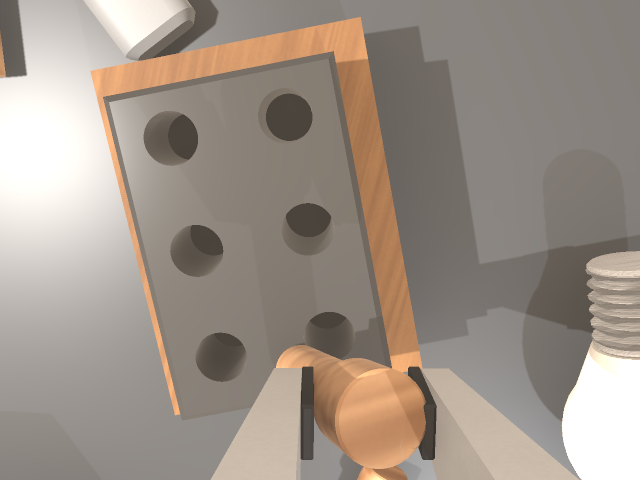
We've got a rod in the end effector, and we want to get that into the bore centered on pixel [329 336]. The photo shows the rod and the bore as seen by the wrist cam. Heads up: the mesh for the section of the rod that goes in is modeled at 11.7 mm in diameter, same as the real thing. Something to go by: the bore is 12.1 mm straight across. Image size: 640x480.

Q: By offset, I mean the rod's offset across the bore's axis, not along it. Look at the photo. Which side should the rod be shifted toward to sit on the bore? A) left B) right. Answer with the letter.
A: B
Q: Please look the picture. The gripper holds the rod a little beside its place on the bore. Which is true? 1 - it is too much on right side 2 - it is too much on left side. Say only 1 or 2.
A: 2
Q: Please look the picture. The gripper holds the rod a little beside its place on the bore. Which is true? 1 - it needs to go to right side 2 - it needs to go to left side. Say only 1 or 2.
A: 1
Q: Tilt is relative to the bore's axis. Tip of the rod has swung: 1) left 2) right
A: 1
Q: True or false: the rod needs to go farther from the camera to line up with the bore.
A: False
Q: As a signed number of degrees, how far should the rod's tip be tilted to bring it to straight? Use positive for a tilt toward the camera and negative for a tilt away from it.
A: +12°
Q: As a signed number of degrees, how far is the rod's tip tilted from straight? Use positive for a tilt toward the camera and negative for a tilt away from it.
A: -12°
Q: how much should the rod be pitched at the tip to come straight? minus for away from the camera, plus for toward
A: +12°
